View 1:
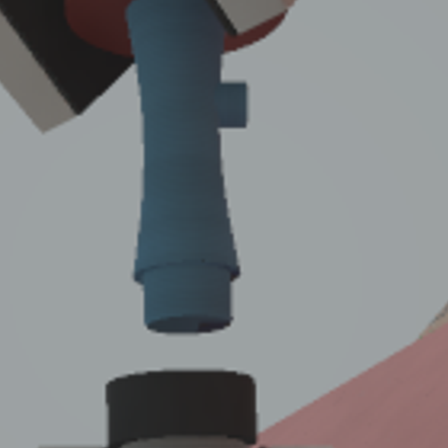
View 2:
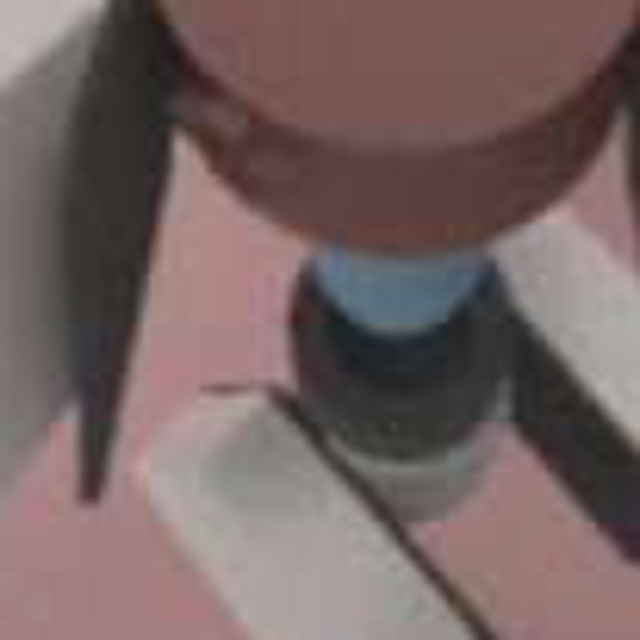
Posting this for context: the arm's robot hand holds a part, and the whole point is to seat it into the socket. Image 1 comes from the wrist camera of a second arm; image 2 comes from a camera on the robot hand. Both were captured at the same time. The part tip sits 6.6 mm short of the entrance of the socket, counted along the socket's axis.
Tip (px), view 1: (188, 325)
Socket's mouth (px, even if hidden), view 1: (180, 383)
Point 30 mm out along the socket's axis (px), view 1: (171, 120)
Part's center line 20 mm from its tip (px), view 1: (182, 152)
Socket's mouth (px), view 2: (400, 320)
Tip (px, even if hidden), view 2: (398, 263)
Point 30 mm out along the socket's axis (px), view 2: (402, 154)
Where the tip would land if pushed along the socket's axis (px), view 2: (397, 296)
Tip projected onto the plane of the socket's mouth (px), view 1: (190, 385)
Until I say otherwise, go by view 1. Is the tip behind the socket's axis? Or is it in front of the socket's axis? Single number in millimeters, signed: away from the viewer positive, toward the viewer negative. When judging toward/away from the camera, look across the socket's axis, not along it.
1.3
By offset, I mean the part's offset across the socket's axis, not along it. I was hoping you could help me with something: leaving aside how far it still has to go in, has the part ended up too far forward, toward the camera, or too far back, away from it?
back
